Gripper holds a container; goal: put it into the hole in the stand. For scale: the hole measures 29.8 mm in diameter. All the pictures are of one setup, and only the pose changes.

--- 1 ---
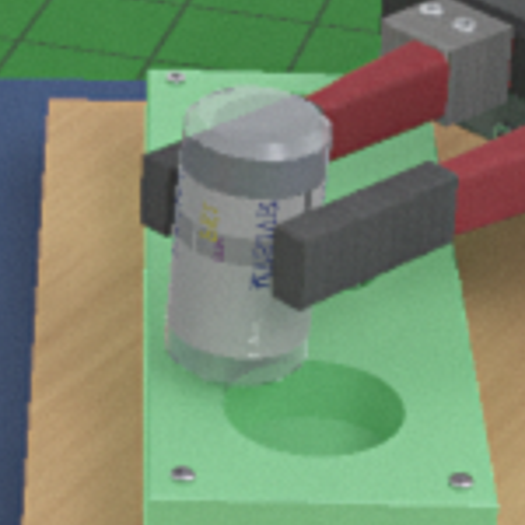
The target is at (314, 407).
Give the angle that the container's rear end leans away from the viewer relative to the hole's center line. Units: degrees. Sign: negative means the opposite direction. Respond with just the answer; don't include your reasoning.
-1

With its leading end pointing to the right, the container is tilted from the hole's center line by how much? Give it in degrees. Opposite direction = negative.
-2

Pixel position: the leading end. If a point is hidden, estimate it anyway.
(234, 355)

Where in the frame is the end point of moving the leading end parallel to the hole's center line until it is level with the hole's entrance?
(234, 366)

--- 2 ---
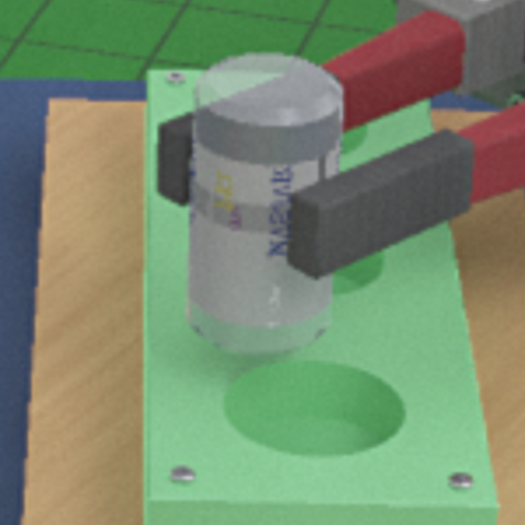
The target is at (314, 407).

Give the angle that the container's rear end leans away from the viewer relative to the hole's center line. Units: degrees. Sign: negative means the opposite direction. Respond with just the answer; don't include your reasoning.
0

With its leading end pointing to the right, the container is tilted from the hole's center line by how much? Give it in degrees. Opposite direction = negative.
0

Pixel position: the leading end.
(257, 325)

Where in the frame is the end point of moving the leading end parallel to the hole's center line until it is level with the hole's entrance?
(255, 368)

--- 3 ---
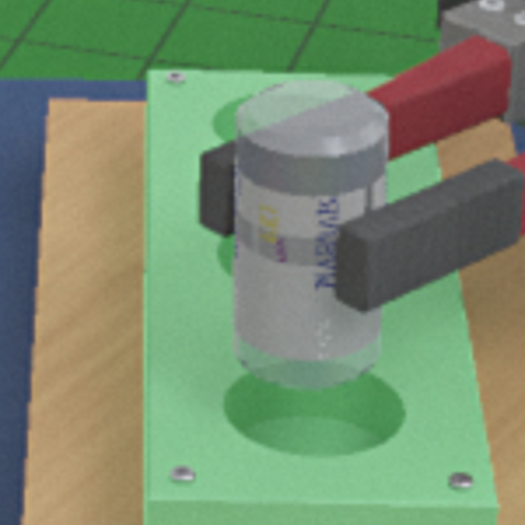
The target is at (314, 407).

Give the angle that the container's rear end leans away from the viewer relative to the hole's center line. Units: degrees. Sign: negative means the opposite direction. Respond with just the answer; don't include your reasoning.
-1

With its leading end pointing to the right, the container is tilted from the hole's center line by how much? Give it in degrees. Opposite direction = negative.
2

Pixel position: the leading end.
(306, 356)

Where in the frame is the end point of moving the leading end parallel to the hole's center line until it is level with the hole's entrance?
(303, 412)

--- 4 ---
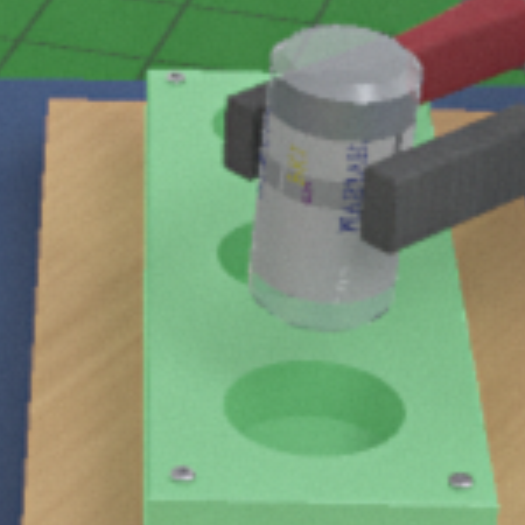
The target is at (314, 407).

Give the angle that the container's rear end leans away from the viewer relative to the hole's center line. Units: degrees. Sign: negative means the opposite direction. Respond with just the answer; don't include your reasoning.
-2

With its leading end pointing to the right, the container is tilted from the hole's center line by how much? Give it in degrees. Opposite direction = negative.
-3

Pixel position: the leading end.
(319, 299)

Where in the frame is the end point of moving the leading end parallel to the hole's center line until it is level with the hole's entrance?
(314, 388)

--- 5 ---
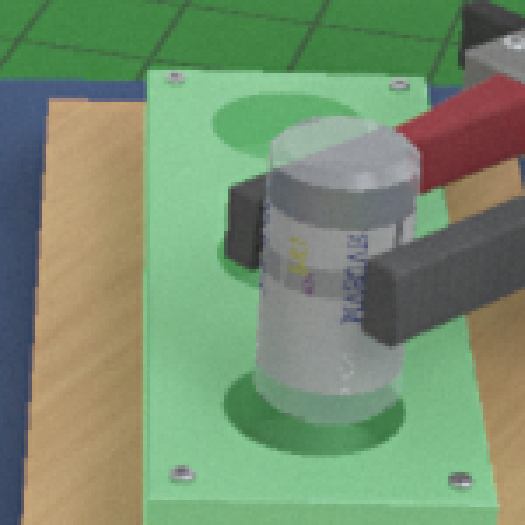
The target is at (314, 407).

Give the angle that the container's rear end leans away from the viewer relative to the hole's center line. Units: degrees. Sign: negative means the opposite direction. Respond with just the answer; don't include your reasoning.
1

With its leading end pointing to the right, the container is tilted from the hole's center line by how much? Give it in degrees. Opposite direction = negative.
-1

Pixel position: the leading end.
(325, 393)

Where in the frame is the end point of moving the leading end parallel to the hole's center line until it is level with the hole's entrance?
(324, 415)

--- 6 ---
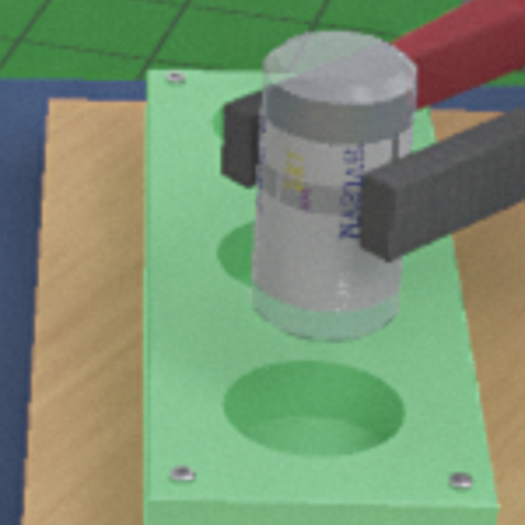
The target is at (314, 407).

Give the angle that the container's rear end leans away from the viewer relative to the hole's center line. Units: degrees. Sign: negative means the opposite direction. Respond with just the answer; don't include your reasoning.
0

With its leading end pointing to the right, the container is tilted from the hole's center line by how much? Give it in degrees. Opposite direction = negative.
0

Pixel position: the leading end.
(323, 311)

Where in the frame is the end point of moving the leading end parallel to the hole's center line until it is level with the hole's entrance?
(317, 407)

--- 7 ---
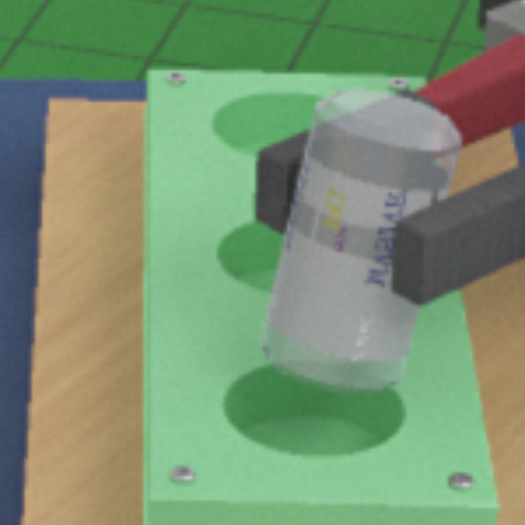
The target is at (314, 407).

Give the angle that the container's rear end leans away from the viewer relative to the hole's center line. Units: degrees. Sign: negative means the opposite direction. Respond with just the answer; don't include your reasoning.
10

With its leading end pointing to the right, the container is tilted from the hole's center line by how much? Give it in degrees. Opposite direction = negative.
-10

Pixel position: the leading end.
(329, 369)

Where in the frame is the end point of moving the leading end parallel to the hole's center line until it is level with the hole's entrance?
(327, 393)
